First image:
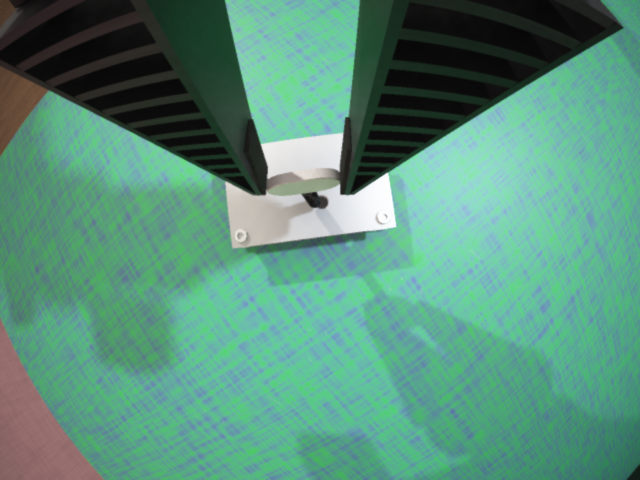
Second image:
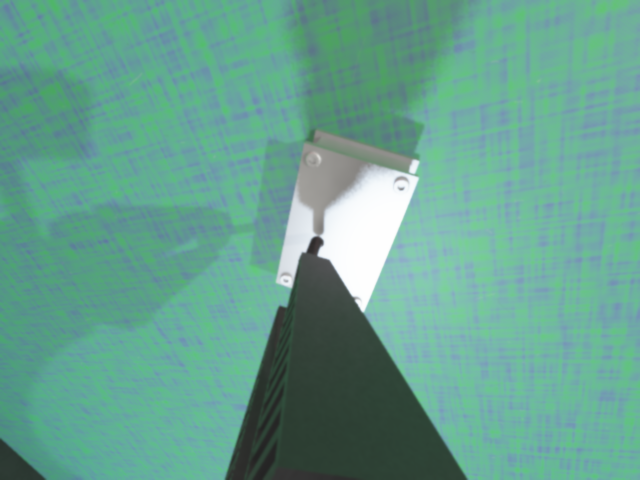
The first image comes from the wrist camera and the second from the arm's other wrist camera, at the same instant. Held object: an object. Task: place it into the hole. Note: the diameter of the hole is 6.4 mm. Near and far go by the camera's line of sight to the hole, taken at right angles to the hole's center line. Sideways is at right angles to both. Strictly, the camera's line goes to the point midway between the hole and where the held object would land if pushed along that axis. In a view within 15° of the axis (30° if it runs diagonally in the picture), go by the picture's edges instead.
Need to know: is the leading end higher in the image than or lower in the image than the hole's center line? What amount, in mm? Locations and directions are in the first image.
Lower, 1 mm

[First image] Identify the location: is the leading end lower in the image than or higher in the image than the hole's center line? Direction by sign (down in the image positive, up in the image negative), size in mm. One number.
1

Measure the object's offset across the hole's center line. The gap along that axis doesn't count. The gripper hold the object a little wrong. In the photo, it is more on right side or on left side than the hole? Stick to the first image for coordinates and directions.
Left side

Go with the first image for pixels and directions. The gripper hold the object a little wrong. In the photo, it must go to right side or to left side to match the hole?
Right side

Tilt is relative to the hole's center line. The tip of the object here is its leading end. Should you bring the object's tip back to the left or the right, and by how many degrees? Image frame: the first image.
The left, 5.1°

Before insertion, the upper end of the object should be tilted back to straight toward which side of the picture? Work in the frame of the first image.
Right

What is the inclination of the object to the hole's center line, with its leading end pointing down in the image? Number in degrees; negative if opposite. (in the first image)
2.7

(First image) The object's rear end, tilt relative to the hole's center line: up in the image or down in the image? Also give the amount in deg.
Up, 2.7 degrees
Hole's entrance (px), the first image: (321, 202)
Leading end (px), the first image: (314, 202)
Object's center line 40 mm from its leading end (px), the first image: (302, 181)
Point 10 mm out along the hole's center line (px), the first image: (321, 199)
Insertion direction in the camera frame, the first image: [0.00, 0.01, 1.00]
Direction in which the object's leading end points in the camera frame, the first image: [0.09, 0.06, 0.99]
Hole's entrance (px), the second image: (317, 242)
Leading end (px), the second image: (316, 241)
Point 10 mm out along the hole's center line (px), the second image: (312, 252)
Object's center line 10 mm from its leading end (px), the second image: (312, 251)
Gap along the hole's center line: 5 mm
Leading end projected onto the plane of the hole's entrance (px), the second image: (318, 236)
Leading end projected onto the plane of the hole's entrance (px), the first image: (314, 203)

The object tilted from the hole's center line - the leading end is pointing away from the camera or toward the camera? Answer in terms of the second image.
Away

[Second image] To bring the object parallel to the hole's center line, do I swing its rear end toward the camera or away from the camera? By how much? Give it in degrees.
Away, 5.1 degrees
